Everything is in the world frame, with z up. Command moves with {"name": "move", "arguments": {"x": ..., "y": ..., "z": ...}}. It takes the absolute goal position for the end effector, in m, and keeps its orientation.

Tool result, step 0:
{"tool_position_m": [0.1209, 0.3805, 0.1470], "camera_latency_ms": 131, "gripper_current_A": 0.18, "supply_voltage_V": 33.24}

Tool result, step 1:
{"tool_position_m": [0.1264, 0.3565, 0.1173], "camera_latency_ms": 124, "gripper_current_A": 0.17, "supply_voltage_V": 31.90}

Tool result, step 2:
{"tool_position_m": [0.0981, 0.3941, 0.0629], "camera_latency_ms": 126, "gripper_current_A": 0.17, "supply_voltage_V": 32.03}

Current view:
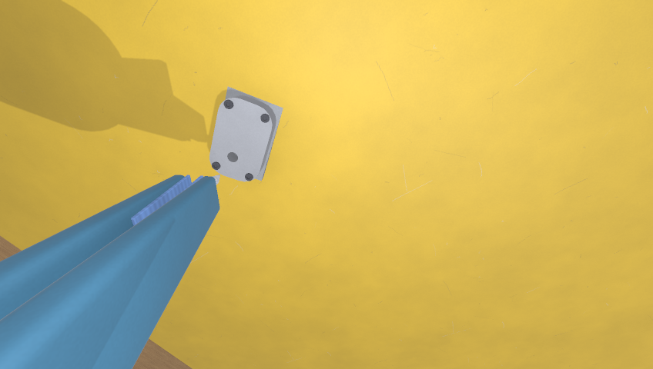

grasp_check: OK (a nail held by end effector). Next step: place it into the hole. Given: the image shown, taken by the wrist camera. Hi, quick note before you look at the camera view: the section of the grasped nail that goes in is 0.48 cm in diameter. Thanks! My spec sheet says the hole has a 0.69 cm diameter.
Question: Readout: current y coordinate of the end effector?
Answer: 0.3941 m
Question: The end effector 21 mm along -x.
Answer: {"name": "move", "arguments": {"x": 0.0771, "y": 0.3941, "z": 0.0629}}
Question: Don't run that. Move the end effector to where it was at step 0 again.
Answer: {"name": "move", "arguments": {"x": 0.1209, "y": 0.3805, "z": 0.1470}}
